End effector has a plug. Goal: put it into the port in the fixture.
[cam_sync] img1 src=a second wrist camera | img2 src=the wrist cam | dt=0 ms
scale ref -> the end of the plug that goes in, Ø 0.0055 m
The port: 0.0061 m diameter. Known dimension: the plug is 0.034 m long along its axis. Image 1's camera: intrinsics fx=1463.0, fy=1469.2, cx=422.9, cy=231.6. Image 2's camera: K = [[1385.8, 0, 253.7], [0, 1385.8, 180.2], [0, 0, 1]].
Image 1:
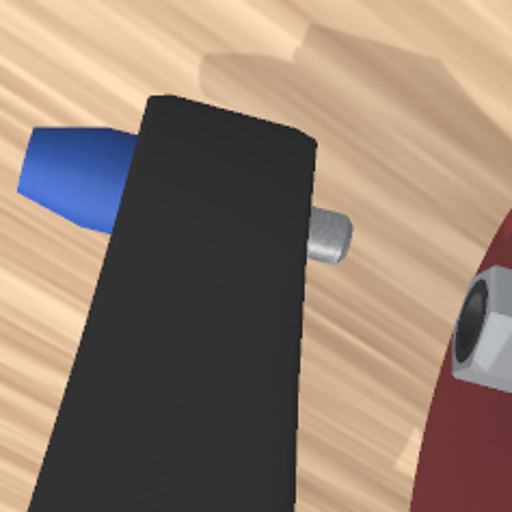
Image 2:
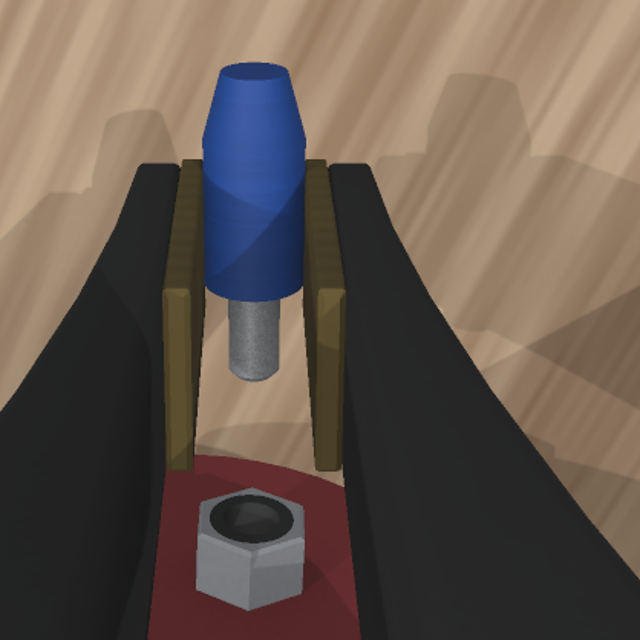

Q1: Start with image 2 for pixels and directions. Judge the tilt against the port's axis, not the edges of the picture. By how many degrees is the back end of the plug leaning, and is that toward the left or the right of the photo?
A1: 2°, toward the left.
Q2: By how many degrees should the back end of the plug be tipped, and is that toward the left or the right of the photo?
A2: 2°, toward the right.
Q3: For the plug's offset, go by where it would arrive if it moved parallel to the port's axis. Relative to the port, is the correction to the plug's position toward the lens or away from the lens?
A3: Toward the lens
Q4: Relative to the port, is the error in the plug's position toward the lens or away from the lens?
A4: Away from the lens
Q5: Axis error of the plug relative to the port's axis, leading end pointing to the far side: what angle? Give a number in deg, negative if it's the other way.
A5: 0
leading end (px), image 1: (347,241)
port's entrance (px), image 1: (471,320)
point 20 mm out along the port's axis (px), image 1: (289,270)
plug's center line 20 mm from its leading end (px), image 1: (162,194)
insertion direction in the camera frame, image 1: [0.93, 0.27, 0.23]
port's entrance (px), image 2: (251,518)
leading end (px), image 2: (254,373)
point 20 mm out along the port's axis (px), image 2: (258,352)
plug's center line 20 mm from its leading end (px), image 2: (254,201)
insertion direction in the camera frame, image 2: [-0.04, 0.94, 0.34]
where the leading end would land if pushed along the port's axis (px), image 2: (249,485)
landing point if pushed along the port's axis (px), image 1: (470,277)
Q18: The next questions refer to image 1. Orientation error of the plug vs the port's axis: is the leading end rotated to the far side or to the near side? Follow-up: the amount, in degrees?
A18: 1 degree to the near side
